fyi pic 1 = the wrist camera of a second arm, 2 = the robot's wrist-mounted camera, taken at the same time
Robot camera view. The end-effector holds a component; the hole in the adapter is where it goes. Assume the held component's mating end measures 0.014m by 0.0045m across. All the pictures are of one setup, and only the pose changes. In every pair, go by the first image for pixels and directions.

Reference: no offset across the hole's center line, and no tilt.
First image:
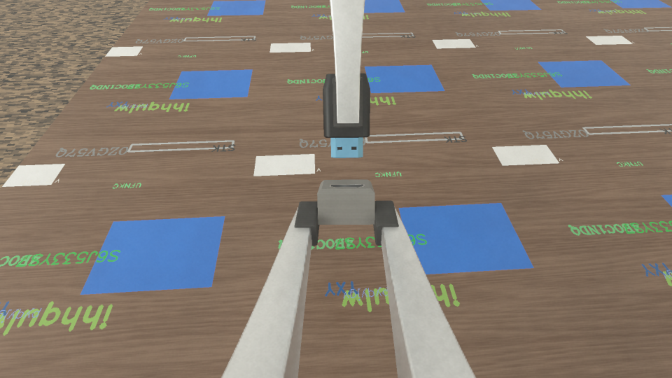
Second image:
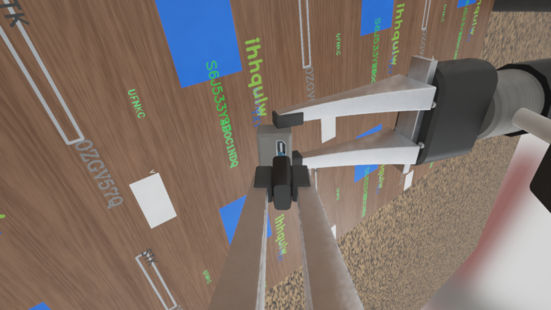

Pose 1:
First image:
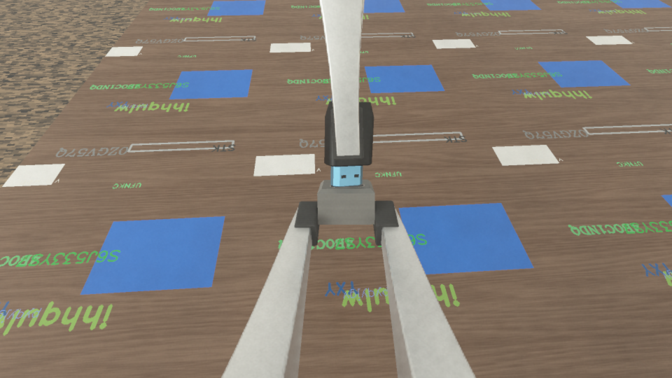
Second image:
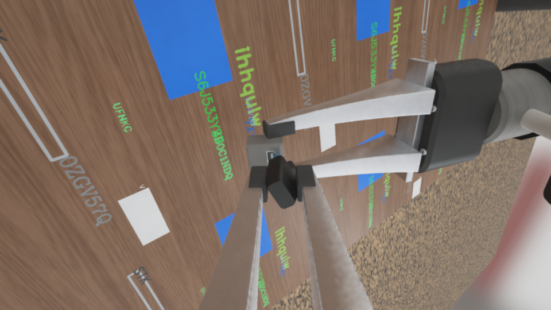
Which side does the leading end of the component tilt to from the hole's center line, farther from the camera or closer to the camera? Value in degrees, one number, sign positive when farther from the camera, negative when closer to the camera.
-1
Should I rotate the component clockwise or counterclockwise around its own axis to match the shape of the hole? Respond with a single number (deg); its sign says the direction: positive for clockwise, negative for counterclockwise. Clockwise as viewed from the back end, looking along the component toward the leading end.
26
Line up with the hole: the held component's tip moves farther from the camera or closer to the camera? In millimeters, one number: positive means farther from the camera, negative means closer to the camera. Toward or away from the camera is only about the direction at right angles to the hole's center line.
6
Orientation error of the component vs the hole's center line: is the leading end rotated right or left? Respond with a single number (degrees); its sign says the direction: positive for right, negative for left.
-2
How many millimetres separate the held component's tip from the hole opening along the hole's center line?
2 mm

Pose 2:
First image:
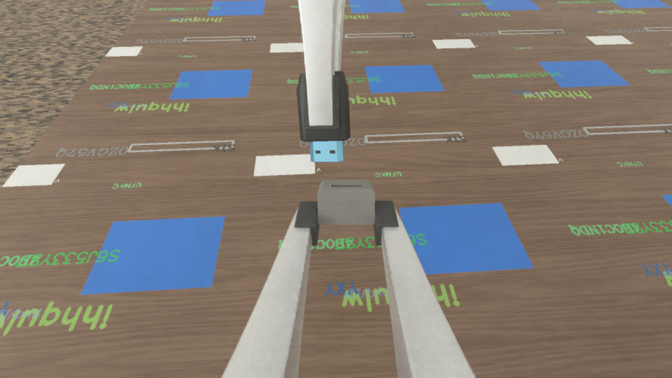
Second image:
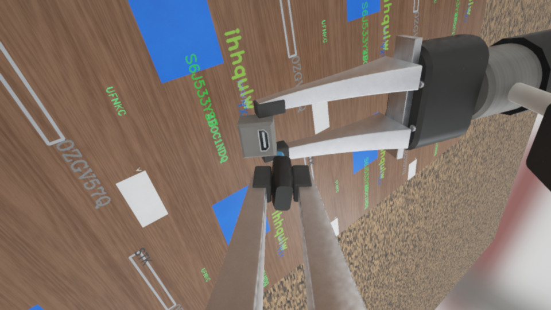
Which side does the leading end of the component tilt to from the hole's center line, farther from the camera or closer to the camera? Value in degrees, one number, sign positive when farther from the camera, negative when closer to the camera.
3
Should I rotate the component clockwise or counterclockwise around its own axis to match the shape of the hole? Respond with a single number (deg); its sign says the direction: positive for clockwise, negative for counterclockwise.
-11
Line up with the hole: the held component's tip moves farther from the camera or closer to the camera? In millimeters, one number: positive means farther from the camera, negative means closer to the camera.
9
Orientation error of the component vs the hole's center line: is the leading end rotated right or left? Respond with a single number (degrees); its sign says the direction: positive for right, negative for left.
2
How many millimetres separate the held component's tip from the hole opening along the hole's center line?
13 mm

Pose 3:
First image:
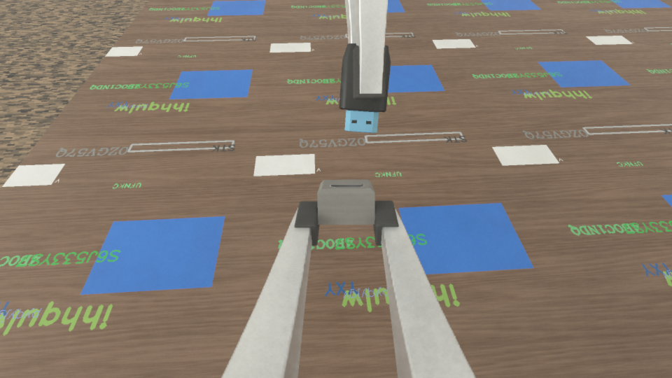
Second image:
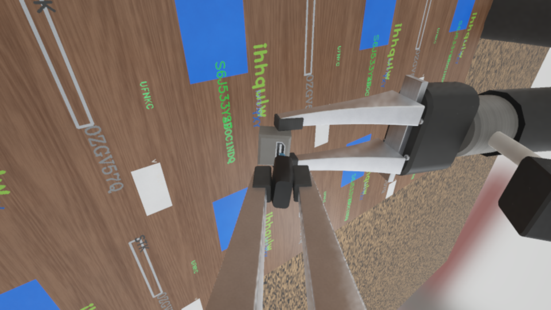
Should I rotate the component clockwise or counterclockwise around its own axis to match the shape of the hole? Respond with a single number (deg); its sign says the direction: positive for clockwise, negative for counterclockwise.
-4
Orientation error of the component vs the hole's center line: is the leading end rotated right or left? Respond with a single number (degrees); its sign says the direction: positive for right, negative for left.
-5
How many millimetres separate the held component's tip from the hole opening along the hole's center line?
24 mm

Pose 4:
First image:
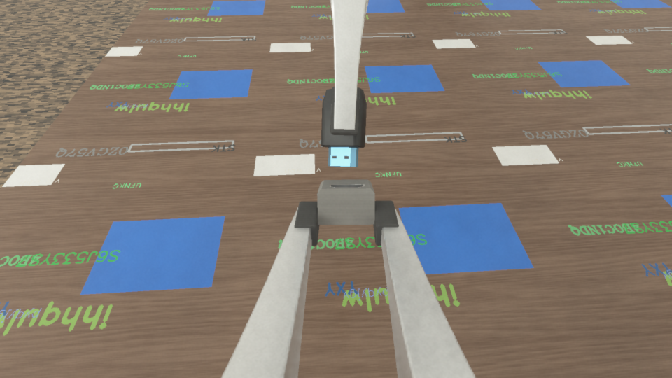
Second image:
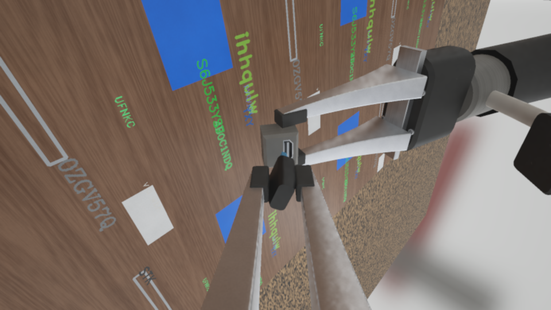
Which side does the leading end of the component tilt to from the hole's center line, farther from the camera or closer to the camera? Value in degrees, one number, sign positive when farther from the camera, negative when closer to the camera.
-10
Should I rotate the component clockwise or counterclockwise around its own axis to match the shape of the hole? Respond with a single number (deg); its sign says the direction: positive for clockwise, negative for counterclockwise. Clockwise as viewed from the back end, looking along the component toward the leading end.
-23
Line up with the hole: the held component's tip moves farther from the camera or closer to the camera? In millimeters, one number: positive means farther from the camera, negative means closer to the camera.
-6
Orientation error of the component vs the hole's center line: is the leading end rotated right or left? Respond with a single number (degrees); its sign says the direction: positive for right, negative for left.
-3
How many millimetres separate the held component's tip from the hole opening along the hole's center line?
8 mm

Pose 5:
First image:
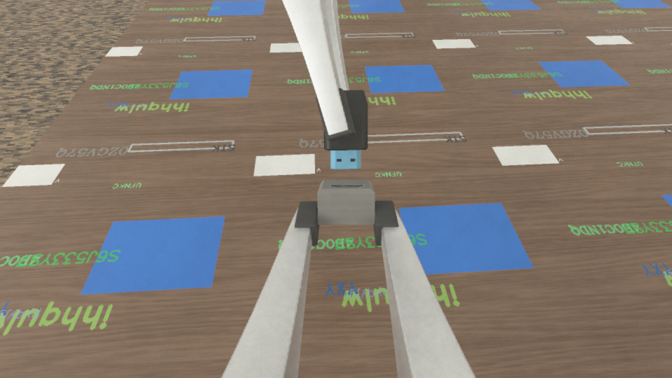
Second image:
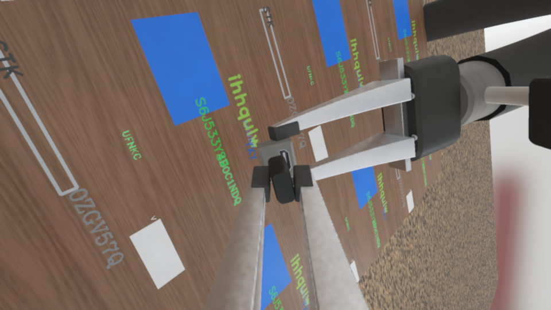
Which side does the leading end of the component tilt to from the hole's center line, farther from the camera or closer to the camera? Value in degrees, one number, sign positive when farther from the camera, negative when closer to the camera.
-3
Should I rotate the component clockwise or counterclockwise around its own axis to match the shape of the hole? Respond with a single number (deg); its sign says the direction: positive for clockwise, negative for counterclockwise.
2
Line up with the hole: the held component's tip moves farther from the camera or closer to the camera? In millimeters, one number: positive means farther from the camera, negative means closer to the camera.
-6
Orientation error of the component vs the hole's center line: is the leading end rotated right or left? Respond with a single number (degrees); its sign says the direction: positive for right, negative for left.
0
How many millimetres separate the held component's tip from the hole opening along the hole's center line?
7 mm
